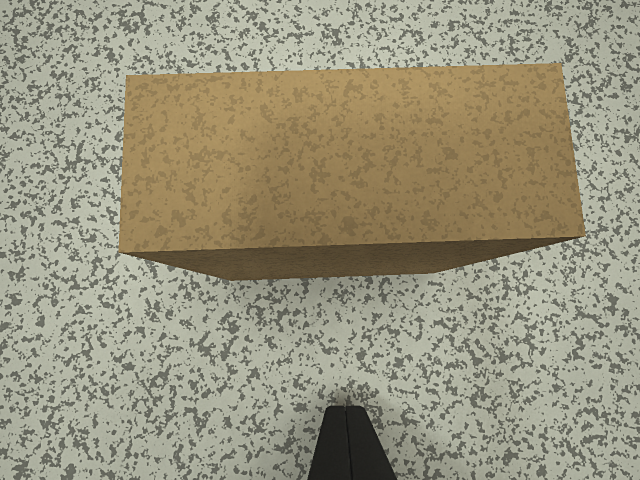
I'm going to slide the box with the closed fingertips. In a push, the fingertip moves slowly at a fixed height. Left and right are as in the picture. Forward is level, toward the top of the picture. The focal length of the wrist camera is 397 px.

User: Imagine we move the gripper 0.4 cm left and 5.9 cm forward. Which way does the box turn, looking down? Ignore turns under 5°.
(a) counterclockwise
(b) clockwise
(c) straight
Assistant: c

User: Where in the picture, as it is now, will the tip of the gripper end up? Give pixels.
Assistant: (332, 244)
